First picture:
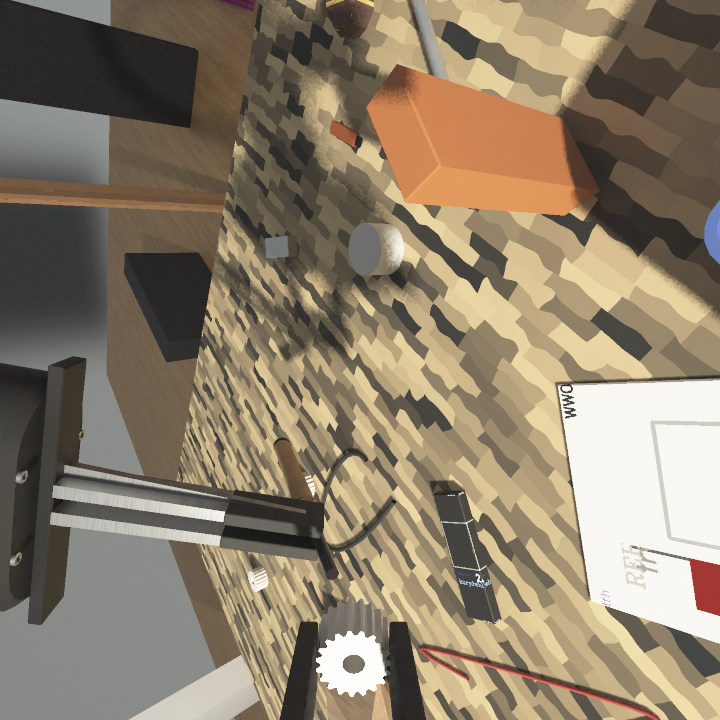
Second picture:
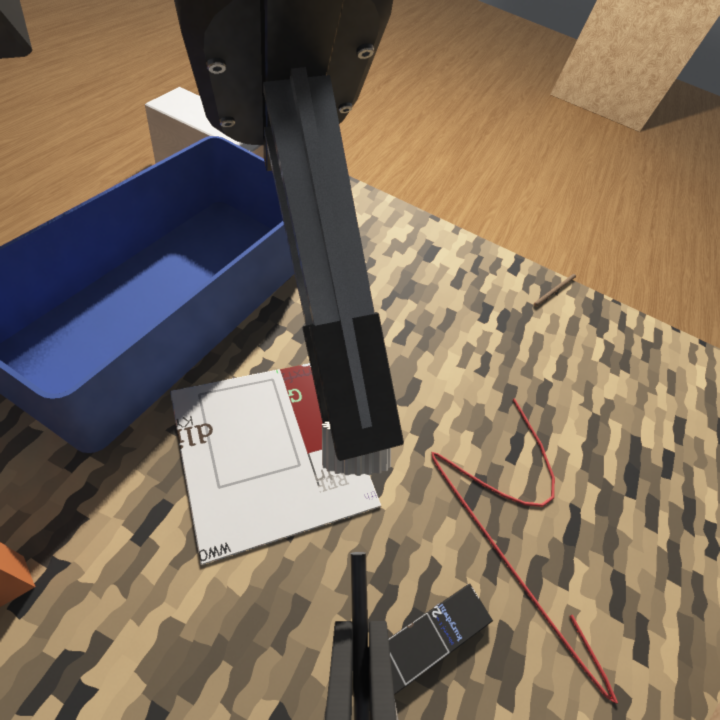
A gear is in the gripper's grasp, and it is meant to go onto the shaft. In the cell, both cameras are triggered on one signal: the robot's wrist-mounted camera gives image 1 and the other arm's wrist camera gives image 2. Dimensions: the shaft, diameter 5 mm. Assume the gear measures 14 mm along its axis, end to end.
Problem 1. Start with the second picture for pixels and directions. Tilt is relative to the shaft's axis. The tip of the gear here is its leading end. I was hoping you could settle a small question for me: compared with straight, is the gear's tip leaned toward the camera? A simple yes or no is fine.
No
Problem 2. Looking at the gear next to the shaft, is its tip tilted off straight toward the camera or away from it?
Its tip is tilted off away from the camera.
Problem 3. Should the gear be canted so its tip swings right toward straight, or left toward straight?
Right
